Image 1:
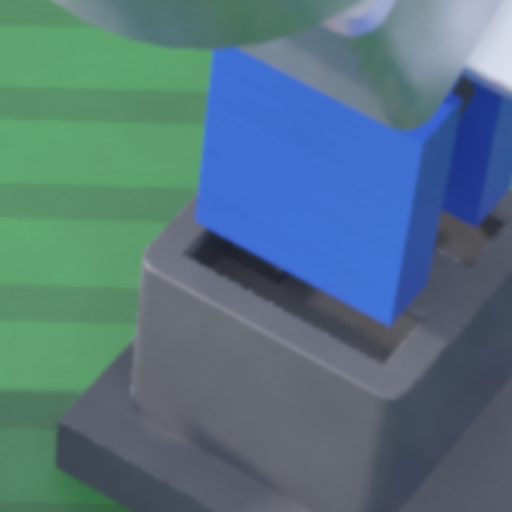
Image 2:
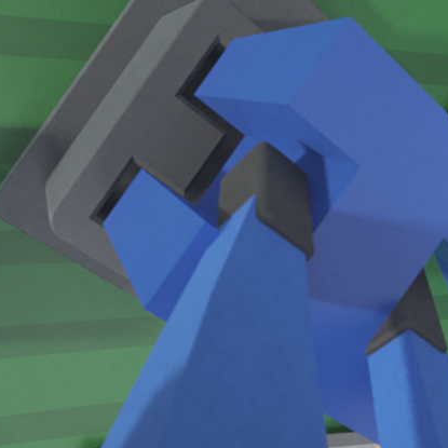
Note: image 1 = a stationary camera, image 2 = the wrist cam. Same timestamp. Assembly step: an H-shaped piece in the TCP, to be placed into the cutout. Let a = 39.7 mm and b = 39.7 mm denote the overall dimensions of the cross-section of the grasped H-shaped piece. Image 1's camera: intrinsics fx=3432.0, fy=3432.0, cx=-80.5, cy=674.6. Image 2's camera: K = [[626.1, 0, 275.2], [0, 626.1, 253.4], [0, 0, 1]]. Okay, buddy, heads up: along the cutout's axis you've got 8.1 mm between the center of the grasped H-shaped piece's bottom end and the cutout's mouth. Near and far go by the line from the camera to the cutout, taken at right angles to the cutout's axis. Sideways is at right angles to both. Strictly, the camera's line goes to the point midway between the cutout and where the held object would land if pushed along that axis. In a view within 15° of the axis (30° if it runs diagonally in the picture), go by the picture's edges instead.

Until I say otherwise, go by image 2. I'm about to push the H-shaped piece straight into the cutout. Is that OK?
Yes. It's lined up and straight, so guide it straight in.
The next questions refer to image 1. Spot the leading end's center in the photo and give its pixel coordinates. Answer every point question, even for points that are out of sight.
(353, 203)
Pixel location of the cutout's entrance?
(348, 236)
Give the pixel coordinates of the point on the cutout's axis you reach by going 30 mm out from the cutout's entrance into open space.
(367, 116)
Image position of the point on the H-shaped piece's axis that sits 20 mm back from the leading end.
(366, 123)
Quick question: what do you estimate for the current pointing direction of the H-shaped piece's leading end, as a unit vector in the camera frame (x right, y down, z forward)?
[0.00, 0.57, 0.82]
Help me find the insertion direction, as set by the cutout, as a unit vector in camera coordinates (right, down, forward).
[0.00, 0.57, 0.82]
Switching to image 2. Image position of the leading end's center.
(253, 195)
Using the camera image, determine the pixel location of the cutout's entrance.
(239, 189)
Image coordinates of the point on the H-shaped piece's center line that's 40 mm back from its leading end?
(349, 246)
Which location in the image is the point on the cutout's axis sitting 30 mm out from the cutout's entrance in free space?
(296, 219)
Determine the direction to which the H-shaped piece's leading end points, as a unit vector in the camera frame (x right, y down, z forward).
[-0.35, -0.25, 0.90]
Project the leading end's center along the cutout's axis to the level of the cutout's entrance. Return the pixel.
(240, 188)
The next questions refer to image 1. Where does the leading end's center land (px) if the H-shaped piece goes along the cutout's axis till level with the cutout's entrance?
(348, 235)
